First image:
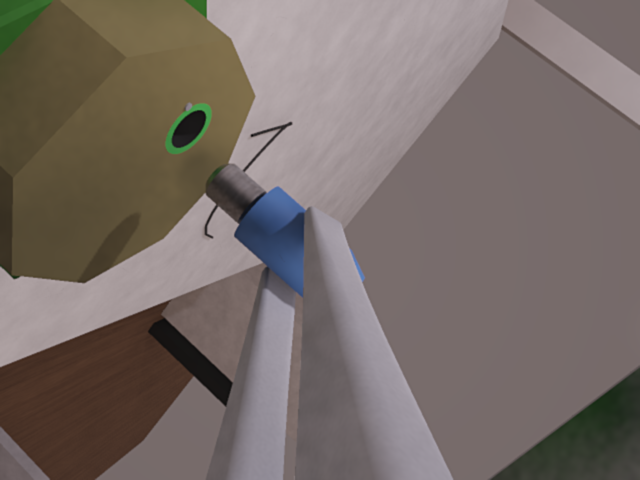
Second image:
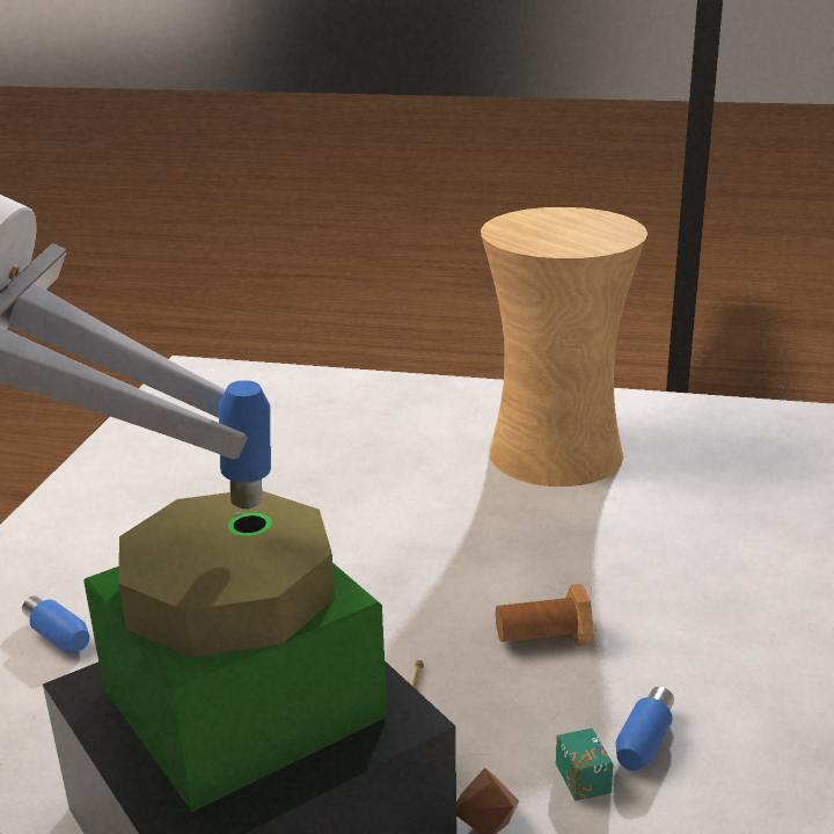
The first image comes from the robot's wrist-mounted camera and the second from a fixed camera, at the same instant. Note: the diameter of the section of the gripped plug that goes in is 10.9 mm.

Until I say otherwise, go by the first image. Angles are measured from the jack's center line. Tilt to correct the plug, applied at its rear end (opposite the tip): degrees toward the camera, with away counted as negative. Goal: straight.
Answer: 6°
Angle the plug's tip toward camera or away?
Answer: away
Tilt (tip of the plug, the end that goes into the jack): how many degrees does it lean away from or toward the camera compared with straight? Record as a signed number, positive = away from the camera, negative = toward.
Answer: -6°
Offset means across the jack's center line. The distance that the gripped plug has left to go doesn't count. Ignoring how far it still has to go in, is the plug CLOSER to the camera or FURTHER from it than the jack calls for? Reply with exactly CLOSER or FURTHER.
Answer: FURTHER
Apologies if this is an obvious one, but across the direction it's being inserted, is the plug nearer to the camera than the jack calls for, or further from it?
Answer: further
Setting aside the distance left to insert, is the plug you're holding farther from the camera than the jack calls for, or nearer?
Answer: Farther
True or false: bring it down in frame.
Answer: False
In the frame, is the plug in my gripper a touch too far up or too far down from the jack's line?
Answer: down
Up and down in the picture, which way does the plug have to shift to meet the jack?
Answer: Up
